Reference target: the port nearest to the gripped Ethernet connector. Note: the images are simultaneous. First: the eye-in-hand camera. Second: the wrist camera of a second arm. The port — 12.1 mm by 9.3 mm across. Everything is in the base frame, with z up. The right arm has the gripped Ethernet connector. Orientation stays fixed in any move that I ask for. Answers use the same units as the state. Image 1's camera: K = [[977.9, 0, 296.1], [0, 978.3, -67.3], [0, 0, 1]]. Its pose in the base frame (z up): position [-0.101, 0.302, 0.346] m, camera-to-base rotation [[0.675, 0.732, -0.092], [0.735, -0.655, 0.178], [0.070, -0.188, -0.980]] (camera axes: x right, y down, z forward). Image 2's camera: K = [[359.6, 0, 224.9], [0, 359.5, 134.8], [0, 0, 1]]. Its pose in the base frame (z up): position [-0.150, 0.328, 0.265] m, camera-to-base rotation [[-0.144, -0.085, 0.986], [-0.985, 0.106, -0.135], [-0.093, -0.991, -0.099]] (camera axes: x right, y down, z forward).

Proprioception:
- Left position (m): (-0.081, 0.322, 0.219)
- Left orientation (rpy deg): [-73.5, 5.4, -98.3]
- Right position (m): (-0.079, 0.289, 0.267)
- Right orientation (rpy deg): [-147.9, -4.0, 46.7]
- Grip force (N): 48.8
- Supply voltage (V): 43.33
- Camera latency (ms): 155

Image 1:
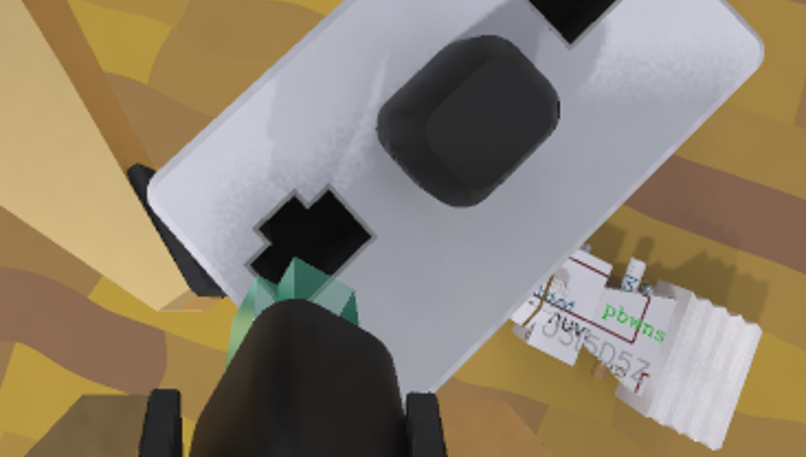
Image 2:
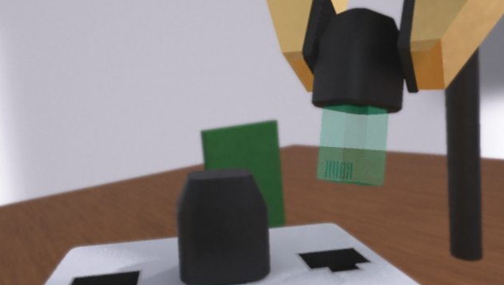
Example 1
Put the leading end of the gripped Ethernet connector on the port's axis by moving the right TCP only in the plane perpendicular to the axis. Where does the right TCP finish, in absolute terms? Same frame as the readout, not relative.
(-0.081, 0.294, 0.267)
